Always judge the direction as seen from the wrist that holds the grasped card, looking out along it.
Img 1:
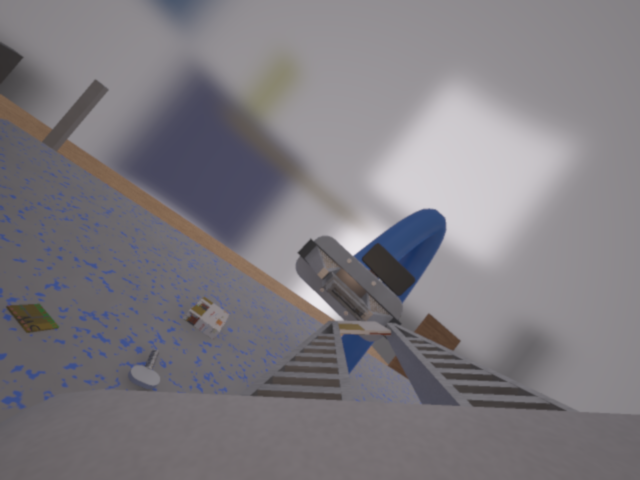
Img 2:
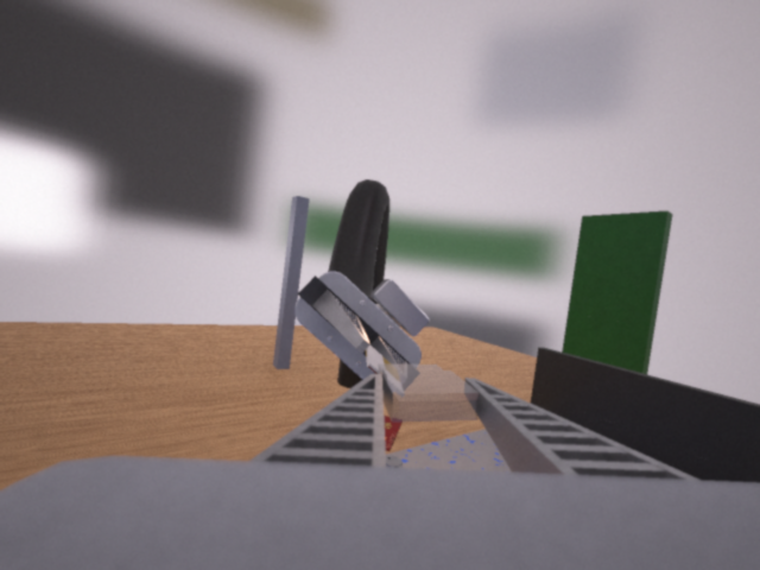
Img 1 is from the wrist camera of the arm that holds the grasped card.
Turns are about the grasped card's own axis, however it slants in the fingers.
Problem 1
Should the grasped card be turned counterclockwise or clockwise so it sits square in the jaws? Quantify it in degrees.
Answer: 0°
